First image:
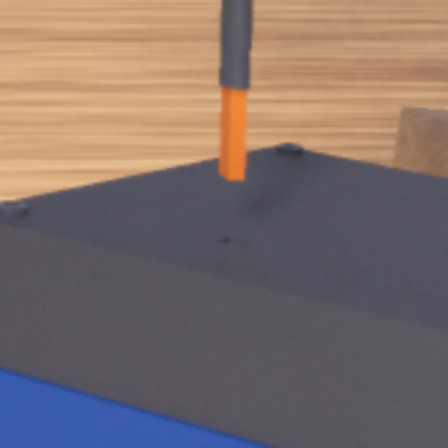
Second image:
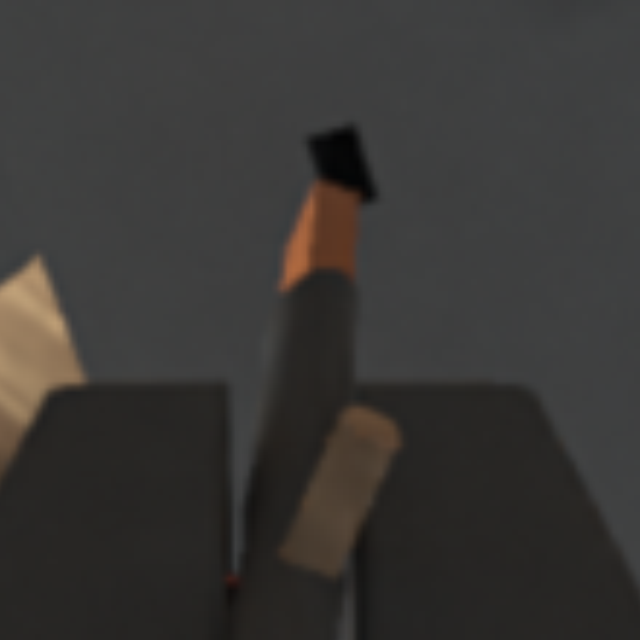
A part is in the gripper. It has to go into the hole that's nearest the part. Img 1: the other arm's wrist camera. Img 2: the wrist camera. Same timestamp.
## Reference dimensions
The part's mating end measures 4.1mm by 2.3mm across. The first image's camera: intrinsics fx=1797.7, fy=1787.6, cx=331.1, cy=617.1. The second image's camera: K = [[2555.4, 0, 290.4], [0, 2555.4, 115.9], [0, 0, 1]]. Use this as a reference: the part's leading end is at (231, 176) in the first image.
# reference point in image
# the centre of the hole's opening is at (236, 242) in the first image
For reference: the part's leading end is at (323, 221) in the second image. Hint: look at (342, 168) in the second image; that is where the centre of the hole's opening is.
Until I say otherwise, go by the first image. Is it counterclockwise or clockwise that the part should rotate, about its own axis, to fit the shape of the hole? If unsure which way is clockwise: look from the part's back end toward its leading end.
counterclockwise

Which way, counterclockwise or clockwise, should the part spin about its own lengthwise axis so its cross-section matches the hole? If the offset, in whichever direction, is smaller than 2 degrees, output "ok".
counterclockwise

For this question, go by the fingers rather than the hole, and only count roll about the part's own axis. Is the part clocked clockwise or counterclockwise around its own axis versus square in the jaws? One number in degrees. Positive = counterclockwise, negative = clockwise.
-21

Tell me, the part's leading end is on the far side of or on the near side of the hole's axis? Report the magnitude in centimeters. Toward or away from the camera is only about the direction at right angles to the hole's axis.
near side, 0.01 cm

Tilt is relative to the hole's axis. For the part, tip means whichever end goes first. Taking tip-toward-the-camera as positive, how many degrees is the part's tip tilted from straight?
-2 degrees

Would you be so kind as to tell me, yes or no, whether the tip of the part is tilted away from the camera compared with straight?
Yes

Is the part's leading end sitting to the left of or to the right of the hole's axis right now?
left
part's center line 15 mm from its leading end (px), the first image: (235, 64)
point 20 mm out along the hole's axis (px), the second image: (346, 328)
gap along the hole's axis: 0.90 cm
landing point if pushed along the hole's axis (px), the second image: (323, 155)
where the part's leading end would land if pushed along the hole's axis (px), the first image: (227, 241)

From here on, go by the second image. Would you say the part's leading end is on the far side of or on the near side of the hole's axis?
near side
